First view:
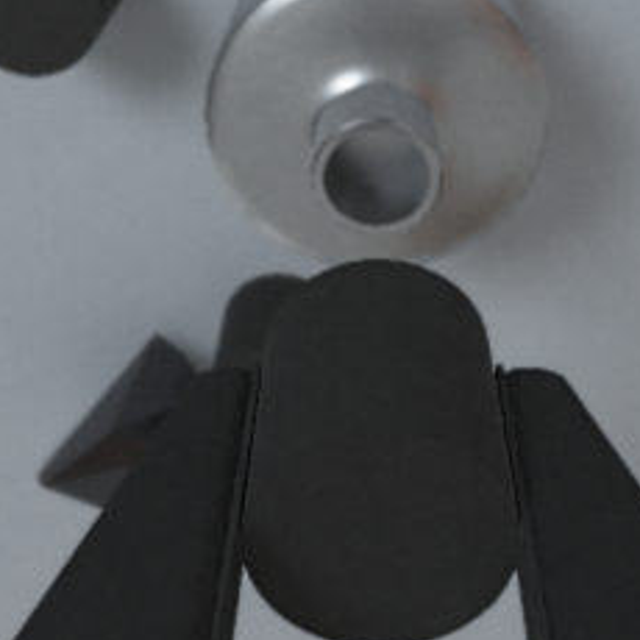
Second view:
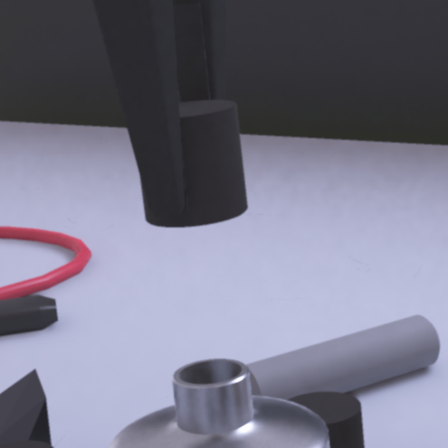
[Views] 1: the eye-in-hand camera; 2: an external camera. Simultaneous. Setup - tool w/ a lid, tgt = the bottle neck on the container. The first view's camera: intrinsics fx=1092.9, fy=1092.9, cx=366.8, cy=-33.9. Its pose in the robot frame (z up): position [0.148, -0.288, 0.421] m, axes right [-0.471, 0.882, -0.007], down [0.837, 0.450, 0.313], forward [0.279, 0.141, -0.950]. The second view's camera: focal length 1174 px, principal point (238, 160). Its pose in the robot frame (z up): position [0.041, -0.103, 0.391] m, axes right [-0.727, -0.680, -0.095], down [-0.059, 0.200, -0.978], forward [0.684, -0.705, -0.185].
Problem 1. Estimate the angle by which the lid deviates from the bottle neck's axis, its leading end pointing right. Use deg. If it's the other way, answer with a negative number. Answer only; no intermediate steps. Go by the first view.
-1
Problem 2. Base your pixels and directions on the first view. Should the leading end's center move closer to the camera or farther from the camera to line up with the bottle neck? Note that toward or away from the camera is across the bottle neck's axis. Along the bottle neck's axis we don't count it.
farther
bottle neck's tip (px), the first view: (376, 178)
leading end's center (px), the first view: (377, 353)
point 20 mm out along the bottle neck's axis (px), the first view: (376, 276)
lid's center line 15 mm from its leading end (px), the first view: (379, 481)
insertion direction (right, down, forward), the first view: [0.01, -0.31, 0.95]
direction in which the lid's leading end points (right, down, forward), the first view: [0.00, -0.32, 0.95]
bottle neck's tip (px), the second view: (210, 372)
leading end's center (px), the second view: (196, 214)
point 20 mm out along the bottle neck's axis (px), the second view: (200, 276)
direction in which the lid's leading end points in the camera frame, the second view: [0.11, 0.98, 0.19]
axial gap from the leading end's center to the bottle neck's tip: 33 mm
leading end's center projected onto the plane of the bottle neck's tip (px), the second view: (213, 372)
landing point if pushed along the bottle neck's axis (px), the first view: (377, 173)
